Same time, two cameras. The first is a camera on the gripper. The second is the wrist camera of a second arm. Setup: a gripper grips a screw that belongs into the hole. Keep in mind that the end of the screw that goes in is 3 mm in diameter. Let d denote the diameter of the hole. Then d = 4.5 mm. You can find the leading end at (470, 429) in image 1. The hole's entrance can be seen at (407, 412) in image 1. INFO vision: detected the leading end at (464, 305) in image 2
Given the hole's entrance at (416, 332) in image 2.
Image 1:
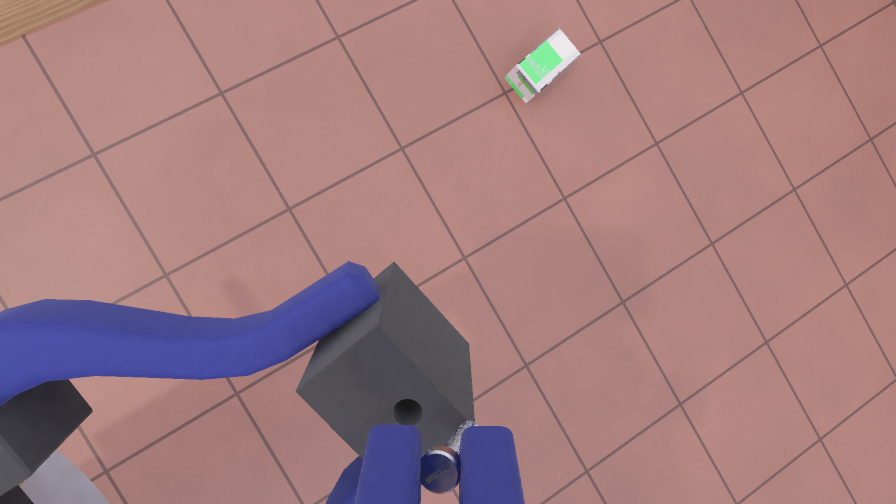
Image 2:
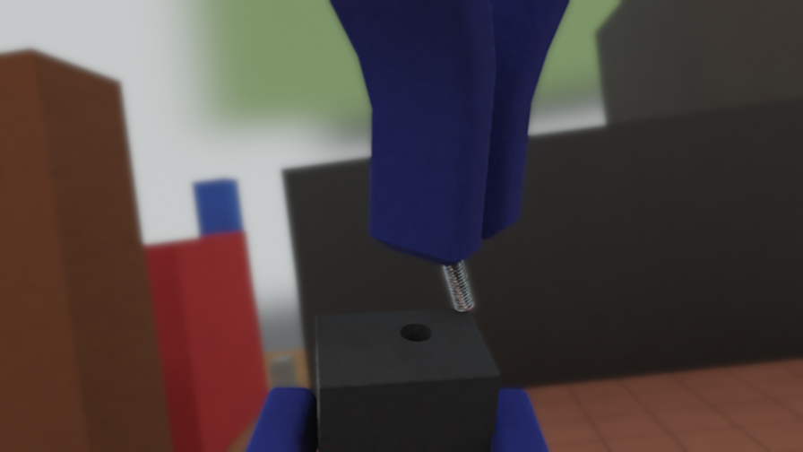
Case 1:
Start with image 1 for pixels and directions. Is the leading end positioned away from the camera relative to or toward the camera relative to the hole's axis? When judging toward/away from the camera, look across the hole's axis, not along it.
Away
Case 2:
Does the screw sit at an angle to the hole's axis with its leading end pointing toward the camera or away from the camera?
Away
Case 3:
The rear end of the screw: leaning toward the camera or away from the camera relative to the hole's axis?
Toward
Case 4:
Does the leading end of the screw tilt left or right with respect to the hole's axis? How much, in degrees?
Right, 14.9°
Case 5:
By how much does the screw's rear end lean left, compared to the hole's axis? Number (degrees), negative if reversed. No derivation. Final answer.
14.9
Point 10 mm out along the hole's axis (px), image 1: (403, 447)
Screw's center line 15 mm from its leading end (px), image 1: (444, 464)
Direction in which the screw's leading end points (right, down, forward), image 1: [0.24, -0.06, 0.97]
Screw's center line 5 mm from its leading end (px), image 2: (456, 278)
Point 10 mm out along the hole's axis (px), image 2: (419, 266)
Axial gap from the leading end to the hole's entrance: 0.6 mm
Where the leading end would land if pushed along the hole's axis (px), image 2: (464, 308)
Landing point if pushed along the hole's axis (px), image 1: (469, 427)
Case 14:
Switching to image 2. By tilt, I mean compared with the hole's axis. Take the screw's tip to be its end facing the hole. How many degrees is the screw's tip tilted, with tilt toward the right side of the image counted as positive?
16.3°
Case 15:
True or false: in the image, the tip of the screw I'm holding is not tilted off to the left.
True
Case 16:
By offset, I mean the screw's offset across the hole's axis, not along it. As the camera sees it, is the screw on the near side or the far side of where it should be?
the far side
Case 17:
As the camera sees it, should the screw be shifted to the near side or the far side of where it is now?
the near side
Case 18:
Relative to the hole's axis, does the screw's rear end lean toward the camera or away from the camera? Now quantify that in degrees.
Toward, 8.5°
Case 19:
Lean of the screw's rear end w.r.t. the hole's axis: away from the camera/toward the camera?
Toward
